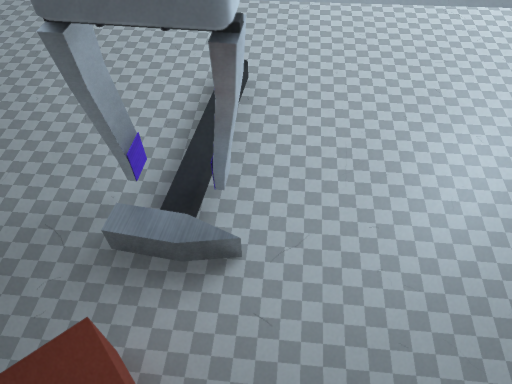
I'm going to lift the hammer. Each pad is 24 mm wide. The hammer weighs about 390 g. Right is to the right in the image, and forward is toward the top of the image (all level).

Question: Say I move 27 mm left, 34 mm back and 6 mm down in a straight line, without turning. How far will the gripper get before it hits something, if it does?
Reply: About 30 mm
